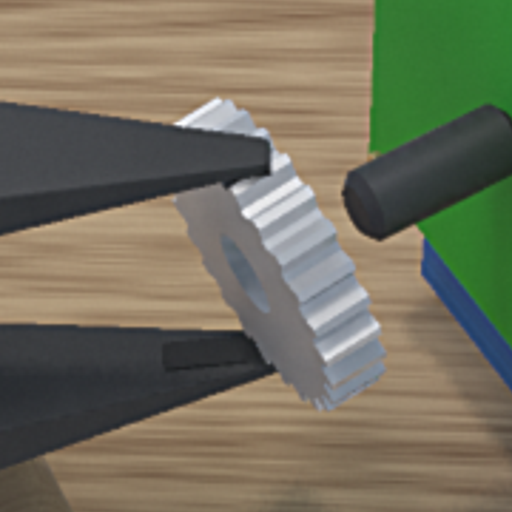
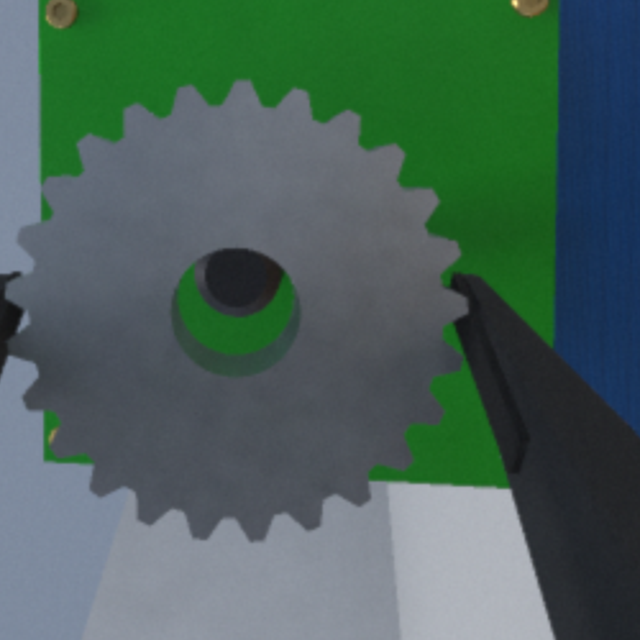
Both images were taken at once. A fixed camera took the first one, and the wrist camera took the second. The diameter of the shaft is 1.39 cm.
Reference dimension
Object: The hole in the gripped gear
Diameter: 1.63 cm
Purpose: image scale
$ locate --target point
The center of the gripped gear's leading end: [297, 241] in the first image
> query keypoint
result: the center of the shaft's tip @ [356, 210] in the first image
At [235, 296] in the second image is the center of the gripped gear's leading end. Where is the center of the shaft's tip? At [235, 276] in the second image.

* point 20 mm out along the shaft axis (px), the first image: [261, 258]
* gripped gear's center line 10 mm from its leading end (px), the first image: [251, 269]
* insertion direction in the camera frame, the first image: [0.86, -0.47, 0.19]
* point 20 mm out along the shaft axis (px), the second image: [215, 302]
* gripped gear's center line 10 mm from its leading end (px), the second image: [235, 310]
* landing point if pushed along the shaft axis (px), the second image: [245, 281]
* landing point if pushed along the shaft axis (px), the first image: [353, 213]
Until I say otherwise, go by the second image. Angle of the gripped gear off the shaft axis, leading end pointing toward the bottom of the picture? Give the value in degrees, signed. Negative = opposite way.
1
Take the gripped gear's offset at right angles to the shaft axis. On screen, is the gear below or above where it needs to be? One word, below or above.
below
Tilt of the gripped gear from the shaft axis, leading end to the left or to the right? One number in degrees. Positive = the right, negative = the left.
-7
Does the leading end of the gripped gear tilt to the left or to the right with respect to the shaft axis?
left
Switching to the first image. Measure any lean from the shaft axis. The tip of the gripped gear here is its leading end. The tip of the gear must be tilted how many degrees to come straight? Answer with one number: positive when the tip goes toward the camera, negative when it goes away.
-5°
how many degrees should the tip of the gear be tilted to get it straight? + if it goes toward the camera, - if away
-5°
